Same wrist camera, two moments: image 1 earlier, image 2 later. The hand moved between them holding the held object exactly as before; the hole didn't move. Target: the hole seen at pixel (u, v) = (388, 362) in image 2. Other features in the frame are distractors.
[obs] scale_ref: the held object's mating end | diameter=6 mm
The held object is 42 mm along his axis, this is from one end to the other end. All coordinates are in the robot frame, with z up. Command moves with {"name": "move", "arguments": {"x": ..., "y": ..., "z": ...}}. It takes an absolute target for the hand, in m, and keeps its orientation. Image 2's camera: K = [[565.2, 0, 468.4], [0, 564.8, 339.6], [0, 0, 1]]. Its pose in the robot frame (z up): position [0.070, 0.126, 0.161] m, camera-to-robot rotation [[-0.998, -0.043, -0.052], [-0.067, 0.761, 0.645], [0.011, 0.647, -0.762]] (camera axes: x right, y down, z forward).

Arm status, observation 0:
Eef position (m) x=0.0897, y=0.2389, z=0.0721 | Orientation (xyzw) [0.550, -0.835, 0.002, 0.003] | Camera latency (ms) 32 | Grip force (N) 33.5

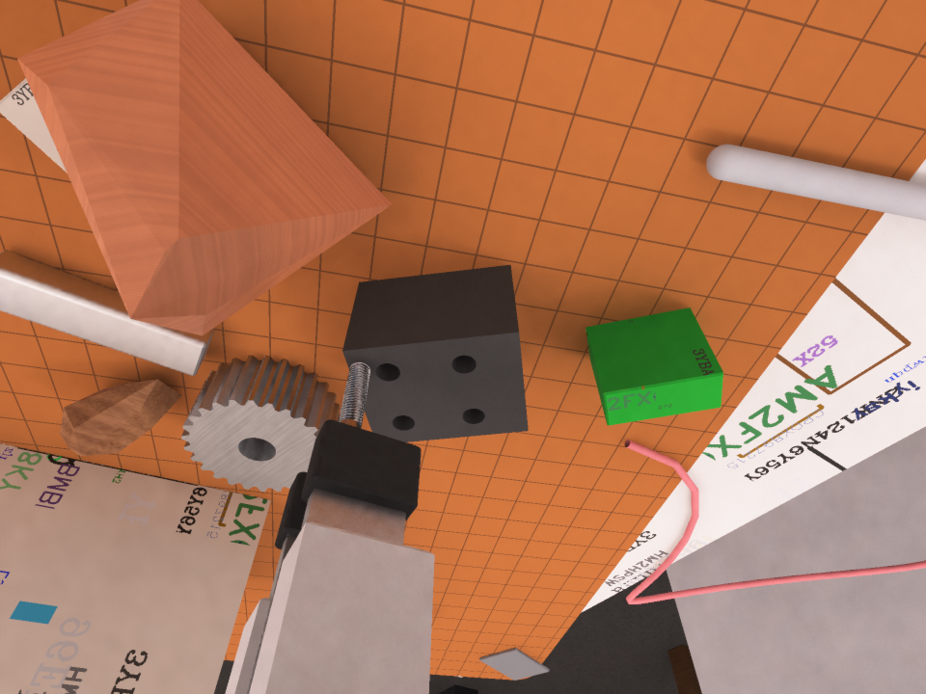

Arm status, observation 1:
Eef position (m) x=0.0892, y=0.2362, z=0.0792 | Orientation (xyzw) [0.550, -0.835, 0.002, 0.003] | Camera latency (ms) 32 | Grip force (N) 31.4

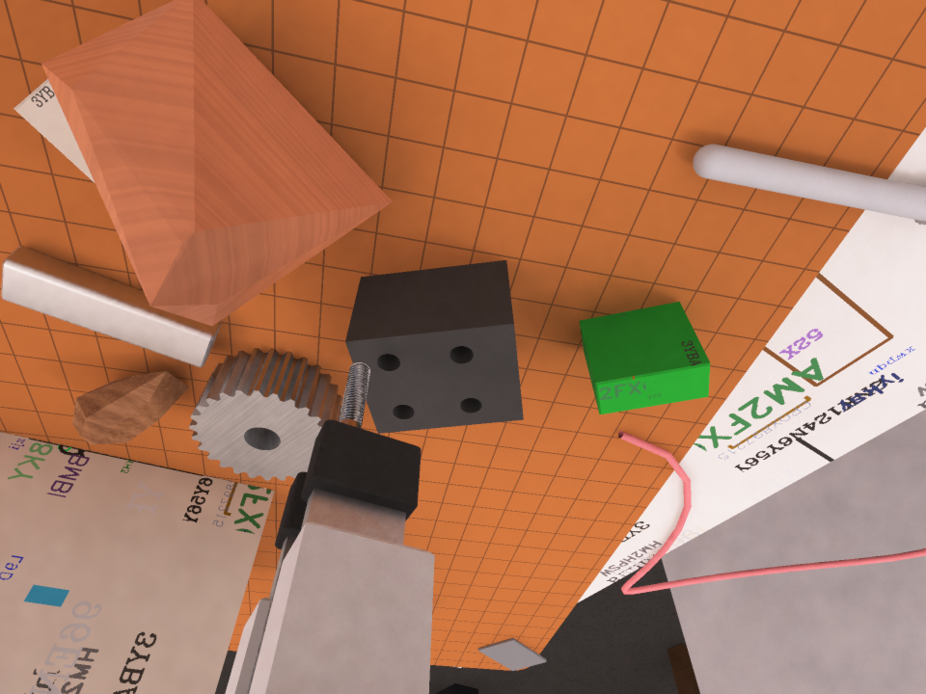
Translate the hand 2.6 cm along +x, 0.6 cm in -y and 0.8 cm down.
{"name": "move", "arguments": {"x": 0.1152, "y": 0.2302, "z": 0.0712}}

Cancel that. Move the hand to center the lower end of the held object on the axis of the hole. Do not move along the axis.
{"name": "move", "arguments": {"x": 0.0821, "y": 0.2409, "z": 0.0792}}

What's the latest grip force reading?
31.4 N

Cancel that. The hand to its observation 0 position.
{"name": "move", "arguments": {"x": 0.0897, "y": 0.2389, "z": 0.0721}}
